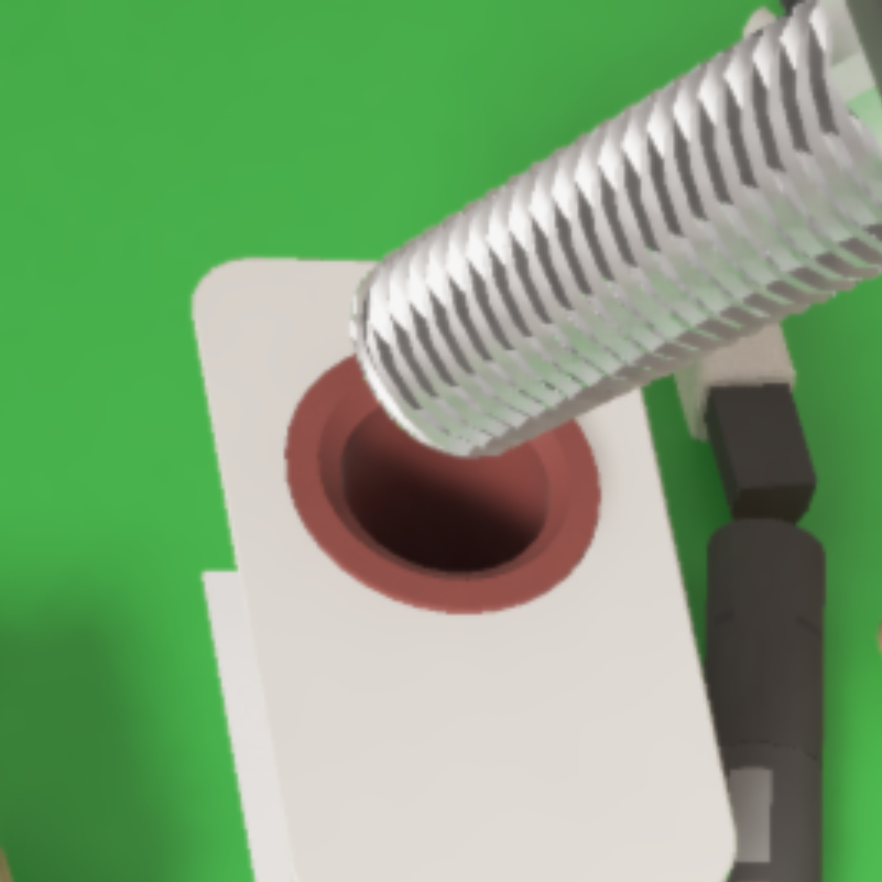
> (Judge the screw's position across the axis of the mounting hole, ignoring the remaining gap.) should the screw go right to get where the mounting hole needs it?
yes
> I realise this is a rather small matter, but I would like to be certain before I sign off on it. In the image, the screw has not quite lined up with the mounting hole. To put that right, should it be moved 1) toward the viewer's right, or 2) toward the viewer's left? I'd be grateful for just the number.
1
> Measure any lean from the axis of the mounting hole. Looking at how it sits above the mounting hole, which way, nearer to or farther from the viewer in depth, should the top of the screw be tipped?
Away from the viewer
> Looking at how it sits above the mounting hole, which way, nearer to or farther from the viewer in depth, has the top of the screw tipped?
Toward the viewer
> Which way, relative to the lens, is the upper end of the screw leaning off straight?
Toward the lens
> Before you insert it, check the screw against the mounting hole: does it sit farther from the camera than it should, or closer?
Farther
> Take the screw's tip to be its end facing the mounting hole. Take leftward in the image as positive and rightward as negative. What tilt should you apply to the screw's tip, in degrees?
-32°
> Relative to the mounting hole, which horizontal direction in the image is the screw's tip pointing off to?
Left
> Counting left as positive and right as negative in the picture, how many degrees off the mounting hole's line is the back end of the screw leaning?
-32°
